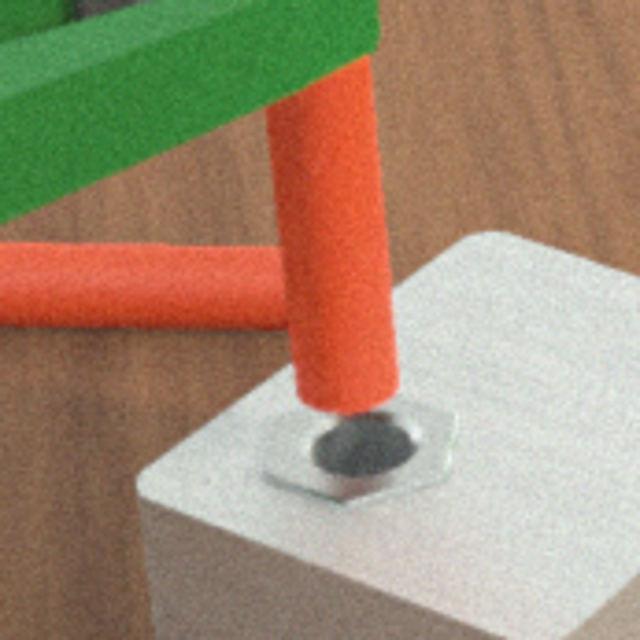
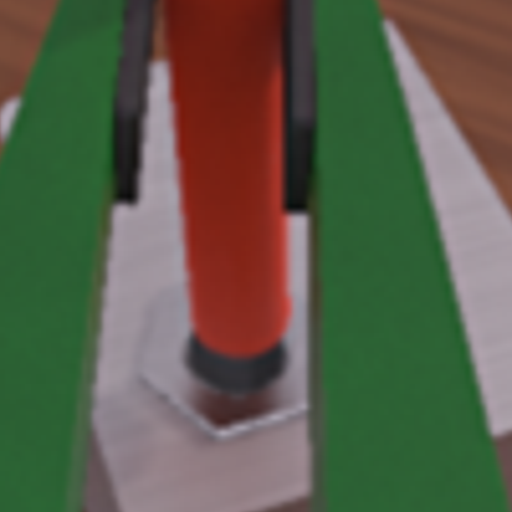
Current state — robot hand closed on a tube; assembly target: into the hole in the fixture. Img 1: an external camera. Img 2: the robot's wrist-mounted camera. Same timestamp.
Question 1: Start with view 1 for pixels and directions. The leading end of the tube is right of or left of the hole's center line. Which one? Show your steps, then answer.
Bottom at (348, 386), hole at (361, 442)
Gap along the axis ≈ 9.4 mm
Pushed straight in, it lands at (353, 448)
Its miss has a component of 8.4 px left
Scale that way ≈ 8.01 px/mm
Offset = 8.4 / 8.01 = 1.0 mm
=> Left
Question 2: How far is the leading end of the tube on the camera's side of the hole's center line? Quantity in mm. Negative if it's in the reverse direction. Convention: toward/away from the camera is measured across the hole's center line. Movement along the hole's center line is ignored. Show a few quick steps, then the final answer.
View 1: bottom at (348, 386), hole at (361, 442)
View 2: bottom at (240, 311), hole at (236, 344)
Let g be the gap along the axis, d the offset away from view 1's camera, and s the offset to the right in view 1
s ≈ -1.0 mm
In view 1 it looks 7.2 mm out along the axis: 0.83 g + 0.56 d = 7.2
In view 2 it looks 0.4 mm across the axis (right is positive): -0.89 d + 0.46 s = 0.4
Solving: g = 9.3 mm, d = -1.0 mm
=> 1.0
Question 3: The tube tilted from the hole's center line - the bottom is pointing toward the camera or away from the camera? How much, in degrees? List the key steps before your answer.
Bottom at (348, 386)
30 mm back along its center line: (326, 177)
If it were straight, that would be at (330, 182)
The difference has a component of 6.1 px away from the camera
At about 4.1 px/mm, that's 6.1 / 4.1 = 1.5 mm
Its back end leans asin(1.5 / 30) = 3° that way, so its bottom points toward the camera
=> 3° toward
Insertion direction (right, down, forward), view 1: [-0.03, 0.87, 0.50]
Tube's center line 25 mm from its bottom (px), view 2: (233, 184)
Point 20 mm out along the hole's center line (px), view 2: (238, 251)
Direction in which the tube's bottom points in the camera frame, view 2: [0.07, 0.77, 0.64]
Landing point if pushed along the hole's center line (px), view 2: (238, 353)
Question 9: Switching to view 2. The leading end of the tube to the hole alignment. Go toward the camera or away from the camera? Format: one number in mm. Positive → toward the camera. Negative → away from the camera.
-1.4
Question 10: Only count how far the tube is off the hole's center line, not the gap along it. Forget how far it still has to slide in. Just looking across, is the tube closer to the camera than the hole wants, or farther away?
closer
